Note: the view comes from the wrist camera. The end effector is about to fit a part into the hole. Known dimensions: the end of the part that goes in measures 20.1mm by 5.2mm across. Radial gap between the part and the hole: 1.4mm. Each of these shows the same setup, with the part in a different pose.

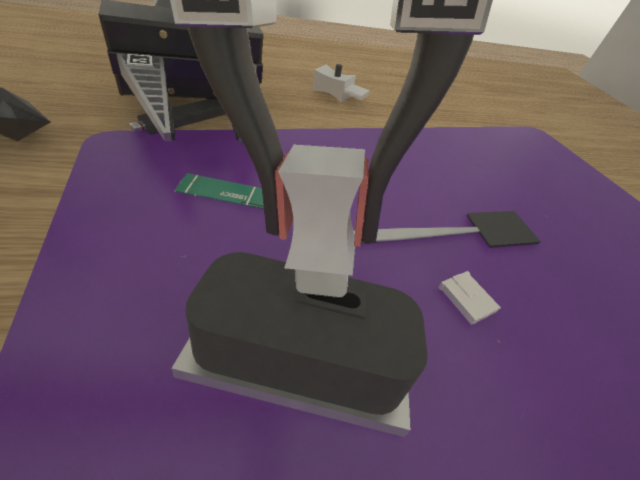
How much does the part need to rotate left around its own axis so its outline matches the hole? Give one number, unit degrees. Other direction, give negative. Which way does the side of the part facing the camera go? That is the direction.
2
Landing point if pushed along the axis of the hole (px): [320, 292]
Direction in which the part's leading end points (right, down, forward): [-0.02, 0.80, 0.60]
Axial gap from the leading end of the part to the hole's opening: 1.6 mm

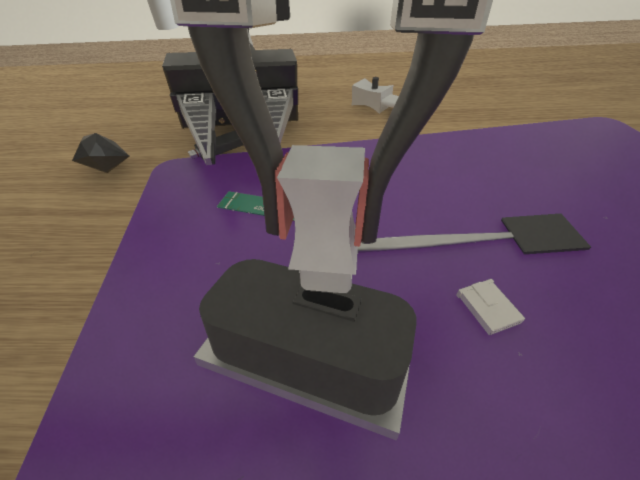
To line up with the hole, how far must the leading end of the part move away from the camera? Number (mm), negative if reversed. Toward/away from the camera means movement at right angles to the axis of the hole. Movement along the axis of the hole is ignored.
3.2
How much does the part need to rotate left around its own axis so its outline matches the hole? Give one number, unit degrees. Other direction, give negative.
12
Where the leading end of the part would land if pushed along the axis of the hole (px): [325, 304]
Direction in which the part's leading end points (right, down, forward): [0.02, 0.76, 0.65]
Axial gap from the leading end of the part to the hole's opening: 10.9 mm

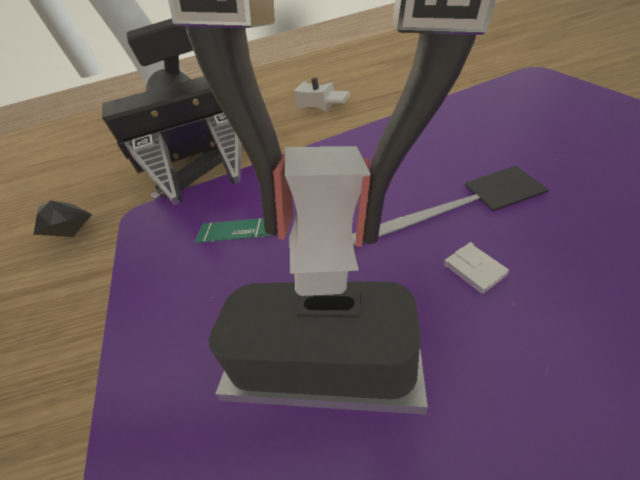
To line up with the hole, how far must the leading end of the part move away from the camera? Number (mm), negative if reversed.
6.8
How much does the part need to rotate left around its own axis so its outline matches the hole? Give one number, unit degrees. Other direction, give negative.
13
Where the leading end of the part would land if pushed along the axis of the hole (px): [326, 316]
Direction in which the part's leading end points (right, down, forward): [-0.02, 0.80, 0.60]
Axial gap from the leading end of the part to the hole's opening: 16.5 mm
